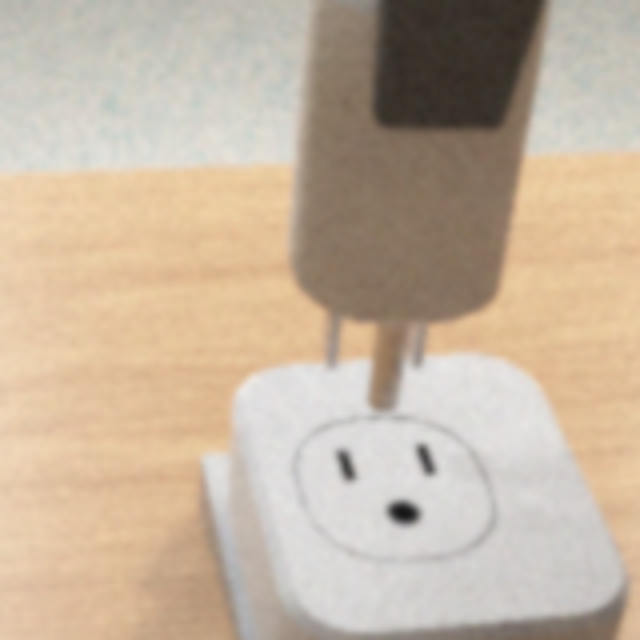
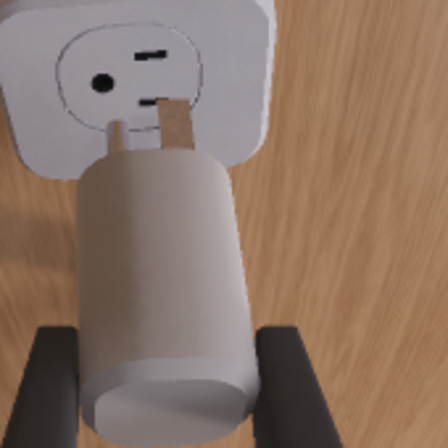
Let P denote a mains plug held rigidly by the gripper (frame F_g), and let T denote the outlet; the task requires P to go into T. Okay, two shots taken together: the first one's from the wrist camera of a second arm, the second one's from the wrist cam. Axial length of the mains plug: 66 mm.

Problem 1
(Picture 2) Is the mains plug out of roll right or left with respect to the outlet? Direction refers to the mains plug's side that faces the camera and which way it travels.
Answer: Right
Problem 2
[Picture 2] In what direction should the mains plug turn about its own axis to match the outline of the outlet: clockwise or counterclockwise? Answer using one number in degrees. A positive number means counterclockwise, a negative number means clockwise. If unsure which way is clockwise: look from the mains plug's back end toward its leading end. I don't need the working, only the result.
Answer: 5
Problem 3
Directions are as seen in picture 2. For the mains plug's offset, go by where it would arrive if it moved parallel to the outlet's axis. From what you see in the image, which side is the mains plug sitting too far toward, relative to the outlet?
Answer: The right
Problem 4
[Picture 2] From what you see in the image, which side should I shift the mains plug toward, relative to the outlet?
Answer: The left
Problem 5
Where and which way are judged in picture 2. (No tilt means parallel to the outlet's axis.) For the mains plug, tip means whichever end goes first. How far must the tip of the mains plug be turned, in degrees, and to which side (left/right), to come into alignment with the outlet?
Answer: 2 degrees, right
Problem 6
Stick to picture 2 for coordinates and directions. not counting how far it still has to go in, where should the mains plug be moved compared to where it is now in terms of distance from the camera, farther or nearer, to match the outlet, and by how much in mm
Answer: farther, 4.3 mm
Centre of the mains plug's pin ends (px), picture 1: [376, 379]
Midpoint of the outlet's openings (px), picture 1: [394, 485]
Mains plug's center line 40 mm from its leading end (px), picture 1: [407, 140]
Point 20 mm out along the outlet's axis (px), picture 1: [410, 384]
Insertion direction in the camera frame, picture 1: [-0.06, 0.79, 0.61]
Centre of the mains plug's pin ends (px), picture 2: [145, 125]
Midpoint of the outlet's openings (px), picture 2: [129, 81]
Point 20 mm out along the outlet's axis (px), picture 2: [131, 147]
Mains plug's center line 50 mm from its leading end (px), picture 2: [162, 331]
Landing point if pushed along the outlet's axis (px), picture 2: [143, 64]
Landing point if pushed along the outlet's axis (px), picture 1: [363, 472]
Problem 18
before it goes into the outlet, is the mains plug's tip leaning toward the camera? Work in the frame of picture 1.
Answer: yes
